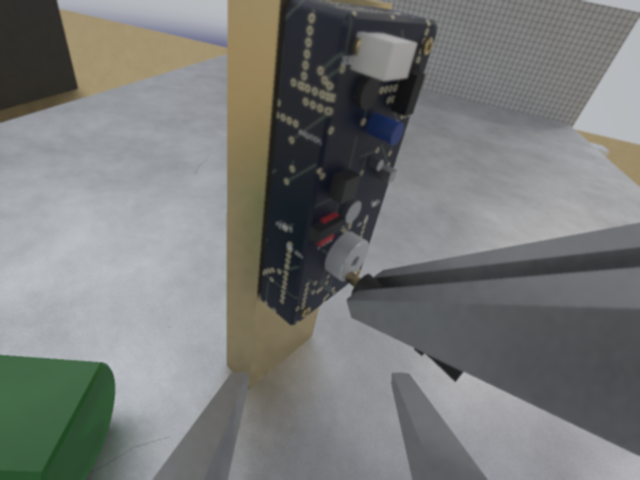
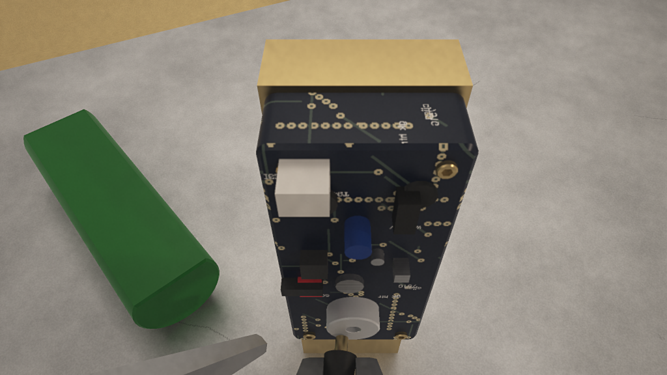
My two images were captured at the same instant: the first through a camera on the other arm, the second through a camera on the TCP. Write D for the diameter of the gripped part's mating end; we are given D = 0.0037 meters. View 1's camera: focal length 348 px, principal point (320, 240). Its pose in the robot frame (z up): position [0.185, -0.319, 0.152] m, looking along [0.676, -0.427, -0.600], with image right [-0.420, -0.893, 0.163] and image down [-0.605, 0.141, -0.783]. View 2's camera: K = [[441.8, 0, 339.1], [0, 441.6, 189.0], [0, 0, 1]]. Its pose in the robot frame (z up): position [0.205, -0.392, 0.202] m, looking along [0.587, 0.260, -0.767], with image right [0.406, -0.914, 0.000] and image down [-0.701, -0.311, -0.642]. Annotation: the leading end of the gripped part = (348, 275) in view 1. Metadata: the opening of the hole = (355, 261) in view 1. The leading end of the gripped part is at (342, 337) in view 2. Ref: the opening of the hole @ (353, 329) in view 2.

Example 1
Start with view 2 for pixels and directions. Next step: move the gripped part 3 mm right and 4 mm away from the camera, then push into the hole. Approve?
No. That move goes the wrong way. Swing the gripped part's rear end 5.1 degrees right, pivoting on its tip. Move the gripped part 3 mm right and 4 mm towards the camera. Then slide it straight in.
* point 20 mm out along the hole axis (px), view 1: (409, 297)
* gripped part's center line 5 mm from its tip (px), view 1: (360, 285)
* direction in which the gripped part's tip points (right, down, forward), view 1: [-0.69, -0.52, 0.51]
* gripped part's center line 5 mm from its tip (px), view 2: (340, 354)
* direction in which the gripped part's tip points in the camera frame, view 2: [0.09, -0.76, 0.64]
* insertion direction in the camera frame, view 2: [0.00, -0.77, 0.64]
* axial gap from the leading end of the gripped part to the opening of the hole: 1 mm
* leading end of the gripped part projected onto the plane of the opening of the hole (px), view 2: (342, 335)
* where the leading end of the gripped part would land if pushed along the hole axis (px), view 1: (347, 274)
